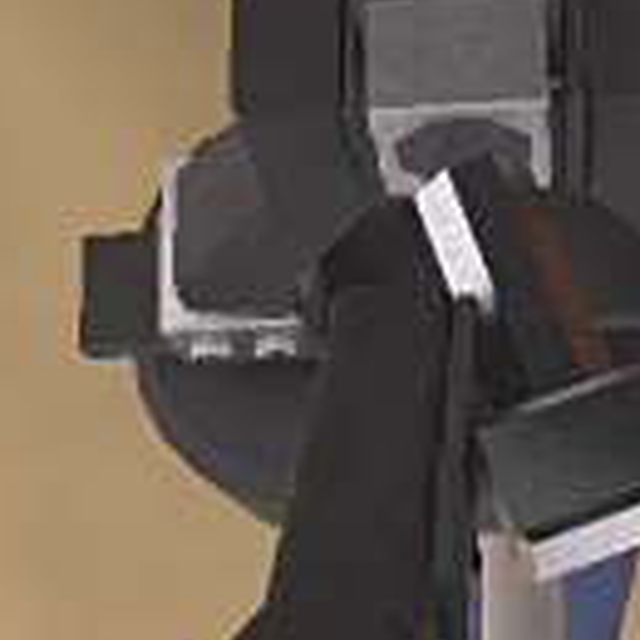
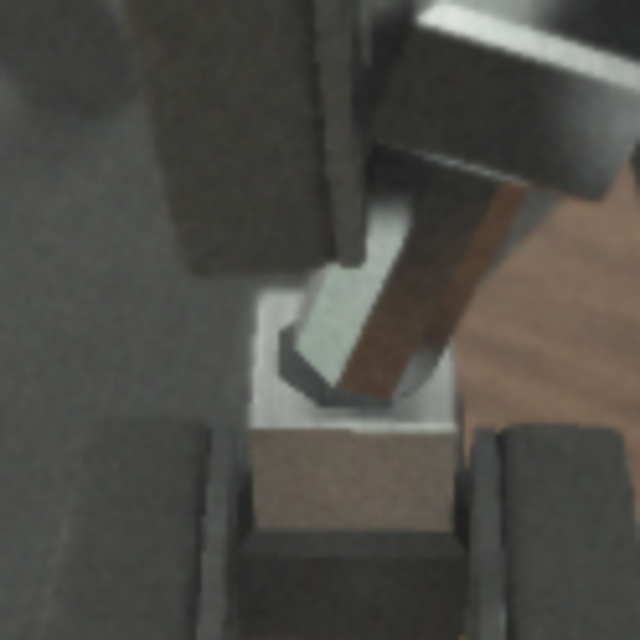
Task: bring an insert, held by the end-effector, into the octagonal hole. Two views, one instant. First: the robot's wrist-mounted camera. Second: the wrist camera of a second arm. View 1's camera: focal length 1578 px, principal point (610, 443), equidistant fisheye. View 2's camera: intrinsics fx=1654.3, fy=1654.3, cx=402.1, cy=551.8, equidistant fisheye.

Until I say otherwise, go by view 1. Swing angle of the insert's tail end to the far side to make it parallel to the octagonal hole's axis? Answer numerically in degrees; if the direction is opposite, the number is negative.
0

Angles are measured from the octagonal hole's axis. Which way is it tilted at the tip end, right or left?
left

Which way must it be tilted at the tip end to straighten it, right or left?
right

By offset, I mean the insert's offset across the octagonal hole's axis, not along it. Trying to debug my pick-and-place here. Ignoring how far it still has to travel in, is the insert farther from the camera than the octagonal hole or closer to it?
Farther

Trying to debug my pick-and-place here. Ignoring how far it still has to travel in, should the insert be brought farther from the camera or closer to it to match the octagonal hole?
Closer

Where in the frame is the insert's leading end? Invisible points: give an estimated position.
(470, 185)

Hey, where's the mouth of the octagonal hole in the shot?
(463, 152)

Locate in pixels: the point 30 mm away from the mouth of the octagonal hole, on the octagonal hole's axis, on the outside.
(475, 507)

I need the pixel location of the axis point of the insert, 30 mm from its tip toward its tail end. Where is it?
(605, 517)

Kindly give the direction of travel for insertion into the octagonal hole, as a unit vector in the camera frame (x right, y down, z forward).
[-0.06, -0.95, 0.31]

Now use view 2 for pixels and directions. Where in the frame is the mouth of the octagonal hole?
(355, 353)

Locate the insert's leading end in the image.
(361, 348)

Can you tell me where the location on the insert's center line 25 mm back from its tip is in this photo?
(497, 64)

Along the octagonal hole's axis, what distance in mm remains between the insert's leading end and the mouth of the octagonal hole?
2.1 mm

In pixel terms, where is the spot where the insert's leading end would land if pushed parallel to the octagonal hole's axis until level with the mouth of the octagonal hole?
(361, 370)

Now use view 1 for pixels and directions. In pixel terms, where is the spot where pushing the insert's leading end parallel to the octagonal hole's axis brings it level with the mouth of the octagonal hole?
(470, 162)
